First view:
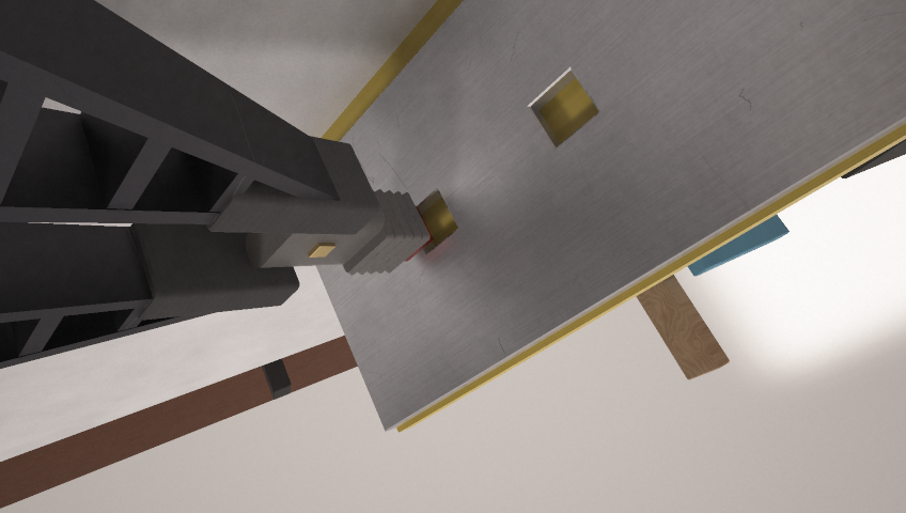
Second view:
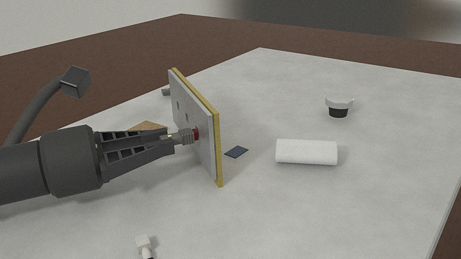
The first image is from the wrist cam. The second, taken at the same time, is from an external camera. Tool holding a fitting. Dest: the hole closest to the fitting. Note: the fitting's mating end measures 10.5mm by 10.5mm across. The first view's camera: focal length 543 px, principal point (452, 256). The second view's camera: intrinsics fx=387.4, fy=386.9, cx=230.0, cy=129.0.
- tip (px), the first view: (413, 233)
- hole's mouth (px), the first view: (431, 221)
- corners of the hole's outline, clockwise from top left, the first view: (408, 215), (437, 189), (457, 227), (426, 253)
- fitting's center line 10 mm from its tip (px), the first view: (387, 233)
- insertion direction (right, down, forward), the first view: [0.60, -0.02, 0.80]
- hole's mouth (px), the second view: (197, 131)
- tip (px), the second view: (197, 134)
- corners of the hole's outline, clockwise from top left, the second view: (195, 125), (198, 129), (199, 138), (196, 134)
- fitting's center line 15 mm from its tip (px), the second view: (184, 136)
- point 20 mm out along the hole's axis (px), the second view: (181, 135)
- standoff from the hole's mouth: 0.2 cm
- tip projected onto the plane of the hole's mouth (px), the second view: (198, 133)
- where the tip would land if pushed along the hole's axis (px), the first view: (418, 233)

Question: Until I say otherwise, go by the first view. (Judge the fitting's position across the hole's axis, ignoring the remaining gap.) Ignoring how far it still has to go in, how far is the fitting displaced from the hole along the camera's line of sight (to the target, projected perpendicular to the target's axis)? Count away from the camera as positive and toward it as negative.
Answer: +4 mm

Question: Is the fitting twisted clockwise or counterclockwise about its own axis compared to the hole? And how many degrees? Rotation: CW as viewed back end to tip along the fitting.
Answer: 0 degrees

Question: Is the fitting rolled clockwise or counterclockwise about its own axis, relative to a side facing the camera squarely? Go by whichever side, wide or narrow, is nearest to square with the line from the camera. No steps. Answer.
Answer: counterclockwise

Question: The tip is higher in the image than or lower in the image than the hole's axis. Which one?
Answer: lower

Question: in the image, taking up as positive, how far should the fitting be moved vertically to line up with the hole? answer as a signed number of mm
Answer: +3 mm
